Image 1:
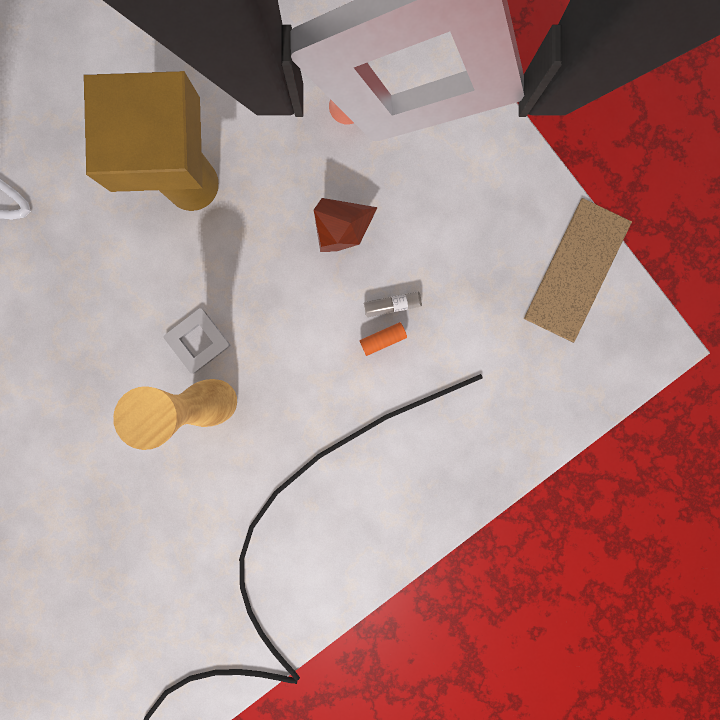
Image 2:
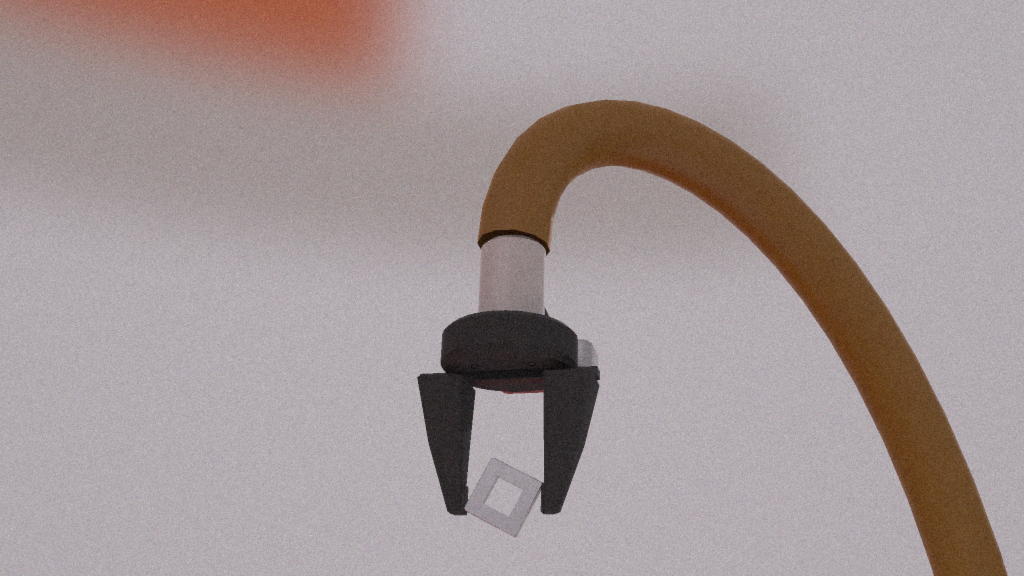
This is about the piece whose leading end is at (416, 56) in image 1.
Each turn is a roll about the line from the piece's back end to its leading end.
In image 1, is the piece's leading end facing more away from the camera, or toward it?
away
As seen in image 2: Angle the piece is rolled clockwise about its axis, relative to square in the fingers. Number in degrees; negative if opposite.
27.2
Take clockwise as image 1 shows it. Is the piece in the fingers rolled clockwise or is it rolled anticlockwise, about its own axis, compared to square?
anticlockwise
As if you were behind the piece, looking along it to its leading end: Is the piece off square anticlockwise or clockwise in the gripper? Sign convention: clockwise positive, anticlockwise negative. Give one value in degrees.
-27.2
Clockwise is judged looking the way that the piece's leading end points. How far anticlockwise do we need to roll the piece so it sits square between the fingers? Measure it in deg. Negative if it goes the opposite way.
-27.2
